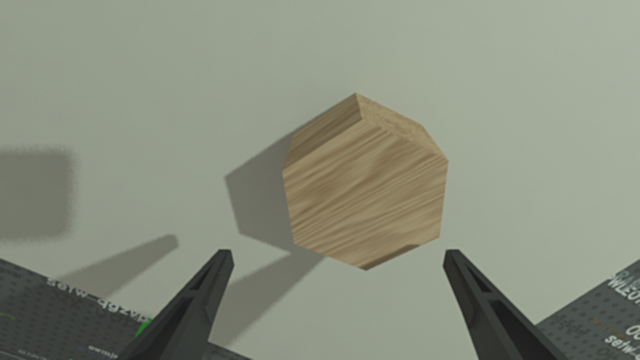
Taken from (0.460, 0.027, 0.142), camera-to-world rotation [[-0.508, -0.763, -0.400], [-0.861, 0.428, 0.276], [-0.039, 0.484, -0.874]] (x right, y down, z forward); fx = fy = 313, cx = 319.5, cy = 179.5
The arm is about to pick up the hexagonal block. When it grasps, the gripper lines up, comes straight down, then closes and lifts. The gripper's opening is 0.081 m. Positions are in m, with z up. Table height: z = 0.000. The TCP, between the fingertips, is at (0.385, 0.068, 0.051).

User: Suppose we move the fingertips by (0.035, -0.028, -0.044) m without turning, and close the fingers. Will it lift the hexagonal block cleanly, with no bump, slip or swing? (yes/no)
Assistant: no

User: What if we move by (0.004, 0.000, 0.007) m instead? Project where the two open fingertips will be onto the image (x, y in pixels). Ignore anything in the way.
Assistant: (220, 263) and (446, 264)

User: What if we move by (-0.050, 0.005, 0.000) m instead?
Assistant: (291, 333) and (472, 335)

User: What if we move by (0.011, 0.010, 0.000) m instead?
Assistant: (195, 247) and (407, 247)

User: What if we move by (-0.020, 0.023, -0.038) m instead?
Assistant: (242, 248) and (393, 248)

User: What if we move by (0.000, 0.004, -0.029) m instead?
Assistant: (243, 217) and (415, 216)

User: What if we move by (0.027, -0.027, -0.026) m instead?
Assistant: (261, 143) and (465, 140)

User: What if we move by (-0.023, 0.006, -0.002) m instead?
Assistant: (256, 293) and (448, 294)
